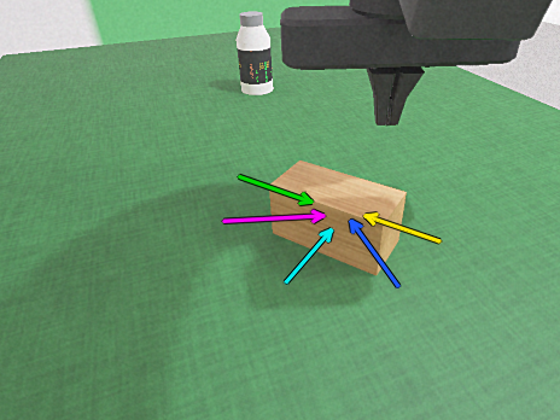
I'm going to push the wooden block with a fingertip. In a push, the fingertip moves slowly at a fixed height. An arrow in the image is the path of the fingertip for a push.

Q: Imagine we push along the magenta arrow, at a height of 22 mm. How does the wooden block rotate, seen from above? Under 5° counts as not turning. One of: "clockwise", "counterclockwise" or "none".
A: clockwise
